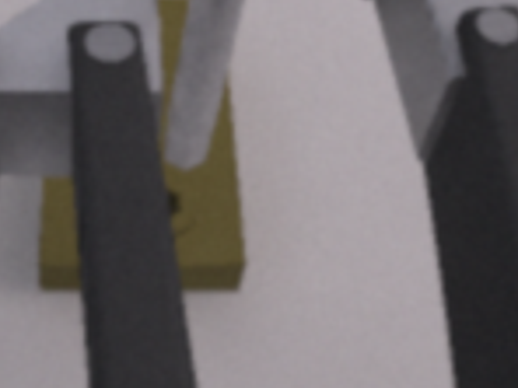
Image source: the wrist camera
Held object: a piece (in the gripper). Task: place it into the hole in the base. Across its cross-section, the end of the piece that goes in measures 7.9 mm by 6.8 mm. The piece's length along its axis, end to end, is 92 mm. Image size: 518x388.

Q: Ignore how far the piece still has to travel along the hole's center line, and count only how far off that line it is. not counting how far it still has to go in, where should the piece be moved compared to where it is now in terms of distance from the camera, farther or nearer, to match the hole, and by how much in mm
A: farther, 6 mm
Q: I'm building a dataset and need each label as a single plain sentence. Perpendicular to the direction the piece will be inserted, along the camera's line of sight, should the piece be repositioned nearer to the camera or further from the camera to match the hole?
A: It should be repositioned further from the camera.
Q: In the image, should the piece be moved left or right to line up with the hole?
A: Left
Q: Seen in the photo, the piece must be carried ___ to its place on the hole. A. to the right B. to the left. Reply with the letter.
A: B
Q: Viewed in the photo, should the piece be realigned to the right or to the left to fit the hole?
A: Left
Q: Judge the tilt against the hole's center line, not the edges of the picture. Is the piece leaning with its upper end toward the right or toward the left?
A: Its upper end is leaning toward the right.
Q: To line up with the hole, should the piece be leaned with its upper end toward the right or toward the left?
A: Its upper end should be leaned toward the left.
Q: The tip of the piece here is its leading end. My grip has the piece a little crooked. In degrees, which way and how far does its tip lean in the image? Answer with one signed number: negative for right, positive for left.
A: 3°
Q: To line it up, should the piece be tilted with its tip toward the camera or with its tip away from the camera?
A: Tilt it 4° with its tip away from the camera.
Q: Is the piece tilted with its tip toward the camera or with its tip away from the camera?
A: It's tilted 4° with its tip toward the camera.
